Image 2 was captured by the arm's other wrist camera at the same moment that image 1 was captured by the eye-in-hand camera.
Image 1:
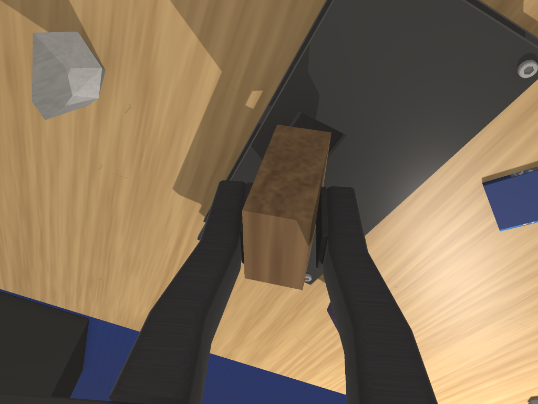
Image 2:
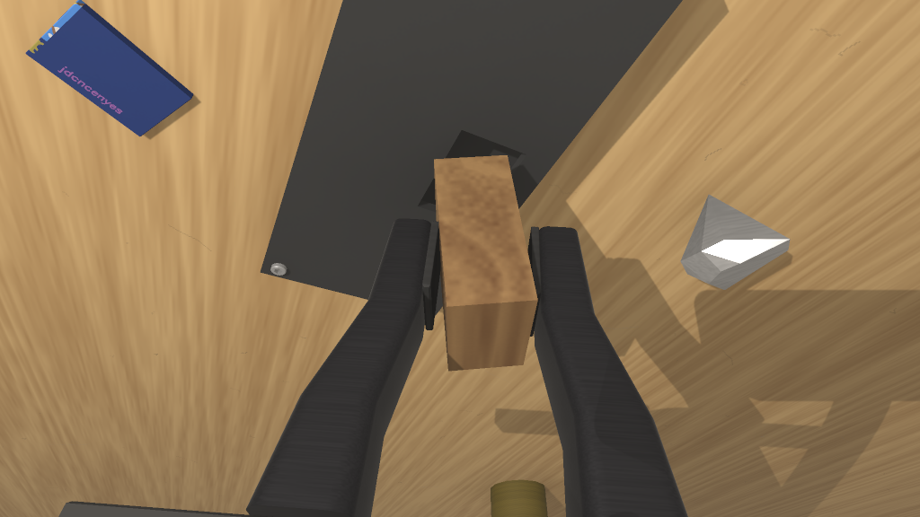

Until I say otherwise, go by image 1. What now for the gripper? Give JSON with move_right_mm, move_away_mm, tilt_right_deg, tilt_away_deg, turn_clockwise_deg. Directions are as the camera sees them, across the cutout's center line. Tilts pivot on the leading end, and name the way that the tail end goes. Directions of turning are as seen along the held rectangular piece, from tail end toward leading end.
{"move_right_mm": -0.1, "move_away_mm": 0.1, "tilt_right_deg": 5, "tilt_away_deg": 2, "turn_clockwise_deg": 25}
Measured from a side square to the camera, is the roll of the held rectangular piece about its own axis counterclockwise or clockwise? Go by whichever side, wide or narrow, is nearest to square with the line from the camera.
Counterclockwise
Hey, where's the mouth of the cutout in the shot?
[301, 152]
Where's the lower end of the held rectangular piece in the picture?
[300, 163]
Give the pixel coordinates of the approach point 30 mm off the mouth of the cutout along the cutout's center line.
[294, 208]
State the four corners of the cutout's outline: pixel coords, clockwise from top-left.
[298, 111], [346, 135], [304, 188], [262, 168]
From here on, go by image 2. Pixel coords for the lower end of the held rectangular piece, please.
[469, 197]
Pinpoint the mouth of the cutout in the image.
[469, 181]
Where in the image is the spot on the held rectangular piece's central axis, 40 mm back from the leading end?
[486, 322]
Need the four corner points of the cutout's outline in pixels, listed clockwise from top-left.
[461, 129], [526, 154], [476, 225], [417, 206]
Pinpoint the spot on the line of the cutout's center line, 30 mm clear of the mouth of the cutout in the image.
[470, 263]
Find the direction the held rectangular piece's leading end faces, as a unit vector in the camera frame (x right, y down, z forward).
[-0.09, -0.79, 0.61]
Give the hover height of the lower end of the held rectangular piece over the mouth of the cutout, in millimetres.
7 mm
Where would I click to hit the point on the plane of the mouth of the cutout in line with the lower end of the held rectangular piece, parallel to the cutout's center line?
[469, 181]
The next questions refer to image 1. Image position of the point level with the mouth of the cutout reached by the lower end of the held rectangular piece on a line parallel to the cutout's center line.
[302, 152]
